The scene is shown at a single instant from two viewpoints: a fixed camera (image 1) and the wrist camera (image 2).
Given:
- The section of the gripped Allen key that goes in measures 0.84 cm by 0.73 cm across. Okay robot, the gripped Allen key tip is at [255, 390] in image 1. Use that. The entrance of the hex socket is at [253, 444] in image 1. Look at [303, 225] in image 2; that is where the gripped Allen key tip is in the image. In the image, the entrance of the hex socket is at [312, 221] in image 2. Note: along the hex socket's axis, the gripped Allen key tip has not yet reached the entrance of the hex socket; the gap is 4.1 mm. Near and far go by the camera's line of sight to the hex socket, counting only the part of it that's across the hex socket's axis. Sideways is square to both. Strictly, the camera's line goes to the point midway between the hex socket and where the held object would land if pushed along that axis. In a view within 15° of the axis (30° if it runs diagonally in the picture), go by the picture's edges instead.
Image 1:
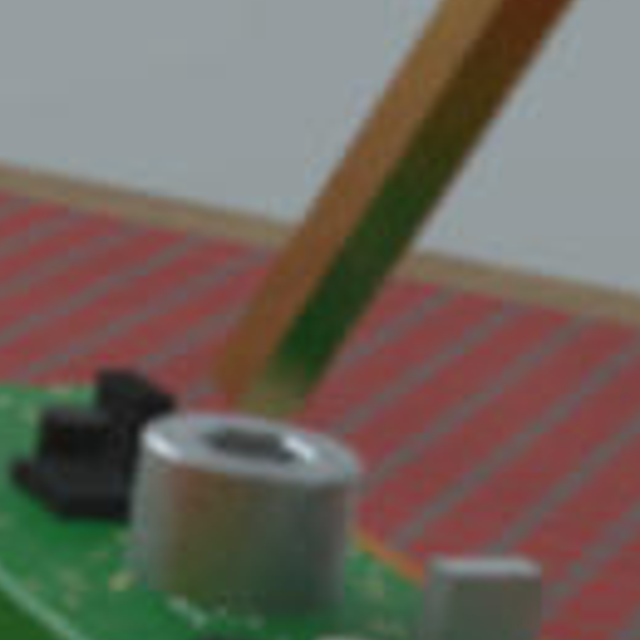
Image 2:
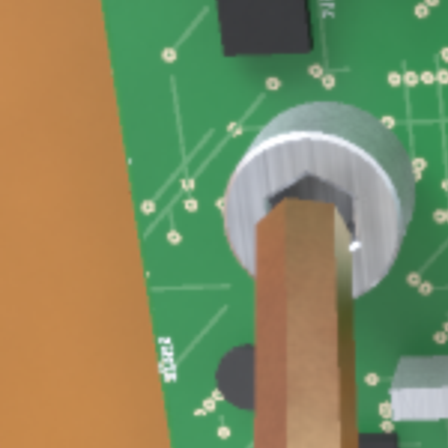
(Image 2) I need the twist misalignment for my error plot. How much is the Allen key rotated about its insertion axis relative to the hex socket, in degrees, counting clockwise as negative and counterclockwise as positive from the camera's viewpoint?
13°
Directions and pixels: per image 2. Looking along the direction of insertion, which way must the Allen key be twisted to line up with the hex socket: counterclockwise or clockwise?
clockwise
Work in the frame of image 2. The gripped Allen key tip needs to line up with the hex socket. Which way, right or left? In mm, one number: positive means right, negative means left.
1
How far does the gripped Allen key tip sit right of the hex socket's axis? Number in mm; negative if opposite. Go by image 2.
-1
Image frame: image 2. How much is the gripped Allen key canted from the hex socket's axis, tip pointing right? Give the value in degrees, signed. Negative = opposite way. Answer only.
-19
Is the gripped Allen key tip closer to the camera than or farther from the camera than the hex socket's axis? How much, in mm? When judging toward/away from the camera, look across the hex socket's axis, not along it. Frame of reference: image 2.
Closer, 1 mm
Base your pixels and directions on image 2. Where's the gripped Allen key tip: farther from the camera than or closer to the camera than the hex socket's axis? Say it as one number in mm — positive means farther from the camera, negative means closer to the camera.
-1
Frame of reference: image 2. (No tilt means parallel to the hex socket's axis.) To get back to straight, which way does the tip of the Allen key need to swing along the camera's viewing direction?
Away from the camera
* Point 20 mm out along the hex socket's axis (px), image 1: [294, 193]
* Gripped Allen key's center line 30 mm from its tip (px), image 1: [444, 98]
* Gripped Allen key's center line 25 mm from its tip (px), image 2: [306, 446]
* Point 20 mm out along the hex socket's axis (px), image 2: [274, 297]
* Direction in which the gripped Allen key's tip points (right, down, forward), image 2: [-0.11, -0.80, 0.59]
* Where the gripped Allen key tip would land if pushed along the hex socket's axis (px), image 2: [310, 211]
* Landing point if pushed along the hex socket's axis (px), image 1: [247, 441]
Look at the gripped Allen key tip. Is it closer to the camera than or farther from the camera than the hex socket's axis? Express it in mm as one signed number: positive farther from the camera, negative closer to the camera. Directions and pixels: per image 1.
1
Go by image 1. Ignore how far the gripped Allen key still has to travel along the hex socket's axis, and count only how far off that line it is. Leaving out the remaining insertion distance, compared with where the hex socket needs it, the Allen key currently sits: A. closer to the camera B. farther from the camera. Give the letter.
B
